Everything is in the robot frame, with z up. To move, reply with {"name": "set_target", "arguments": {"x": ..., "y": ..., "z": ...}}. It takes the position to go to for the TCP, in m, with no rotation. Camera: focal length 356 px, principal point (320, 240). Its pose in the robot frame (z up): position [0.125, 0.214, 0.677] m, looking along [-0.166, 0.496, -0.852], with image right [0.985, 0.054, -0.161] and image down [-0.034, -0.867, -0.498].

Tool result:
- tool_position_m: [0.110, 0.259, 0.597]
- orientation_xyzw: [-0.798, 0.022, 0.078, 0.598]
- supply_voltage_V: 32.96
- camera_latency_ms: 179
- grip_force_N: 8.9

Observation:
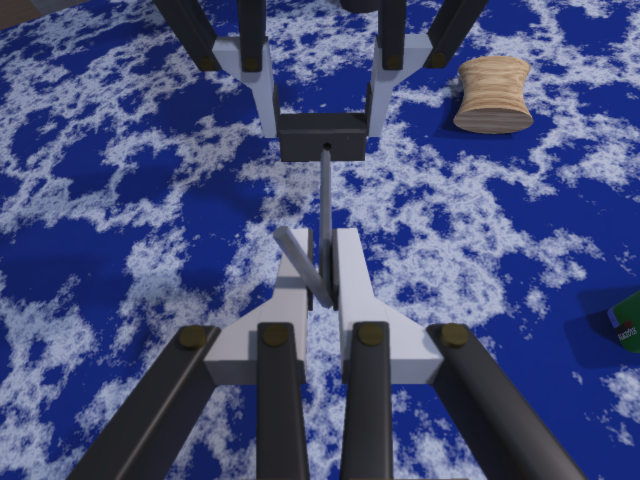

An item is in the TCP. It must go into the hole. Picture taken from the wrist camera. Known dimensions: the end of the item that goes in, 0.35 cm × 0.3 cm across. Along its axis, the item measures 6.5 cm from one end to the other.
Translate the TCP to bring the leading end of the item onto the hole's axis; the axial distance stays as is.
{"name": "set_target", "arguments": {"x": 0.110, "y": 0.257, "z": 0.590}}
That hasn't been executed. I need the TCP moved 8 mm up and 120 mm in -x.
{"name": "set_target", "arguments": {"x": -0.010, "y": 0.259, "z": 0.605}}
